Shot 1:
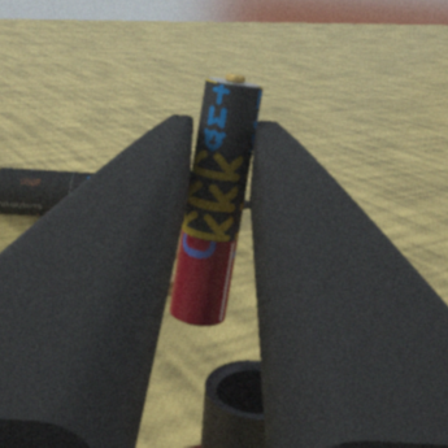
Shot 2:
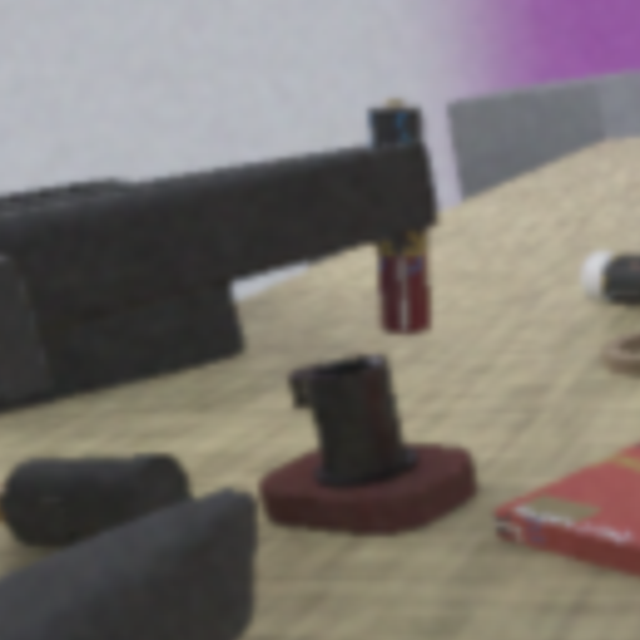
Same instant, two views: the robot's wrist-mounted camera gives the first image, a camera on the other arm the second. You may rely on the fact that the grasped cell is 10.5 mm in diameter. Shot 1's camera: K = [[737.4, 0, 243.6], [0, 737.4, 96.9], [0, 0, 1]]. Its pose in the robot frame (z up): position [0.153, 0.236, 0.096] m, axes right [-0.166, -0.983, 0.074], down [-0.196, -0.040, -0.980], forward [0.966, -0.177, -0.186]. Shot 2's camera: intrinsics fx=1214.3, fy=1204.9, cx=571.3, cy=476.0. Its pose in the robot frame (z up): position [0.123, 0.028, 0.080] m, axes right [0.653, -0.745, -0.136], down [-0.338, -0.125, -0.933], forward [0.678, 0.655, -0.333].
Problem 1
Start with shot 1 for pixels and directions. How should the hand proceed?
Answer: Tilt the grasped cell's back end 5° left and 6° to the near side, pivoting on its leading end. Move the grasped cell 11.0 mm right and 20.2 mm to the near side. Then guide it straight in.
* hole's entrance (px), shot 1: (256, 387)
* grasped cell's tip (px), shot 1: (197, 315)
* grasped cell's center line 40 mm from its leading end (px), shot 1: (231, 103)
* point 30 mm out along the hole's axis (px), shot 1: (271, 207)
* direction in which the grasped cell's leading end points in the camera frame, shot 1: [-0.16, 0.98, 0.09]
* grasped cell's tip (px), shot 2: (406, 330)
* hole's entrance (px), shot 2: (345, 366)
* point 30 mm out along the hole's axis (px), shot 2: (312, 206)
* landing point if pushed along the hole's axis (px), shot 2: (407, 334)
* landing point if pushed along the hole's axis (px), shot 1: (196, 320)

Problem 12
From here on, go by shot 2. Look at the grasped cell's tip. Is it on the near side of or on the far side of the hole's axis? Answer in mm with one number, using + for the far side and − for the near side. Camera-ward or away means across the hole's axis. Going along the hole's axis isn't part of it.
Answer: 19.1

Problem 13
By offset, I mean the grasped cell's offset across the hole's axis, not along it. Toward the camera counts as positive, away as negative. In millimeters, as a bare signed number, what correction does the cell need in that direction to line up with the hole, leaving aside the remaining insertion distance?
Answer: 19.1
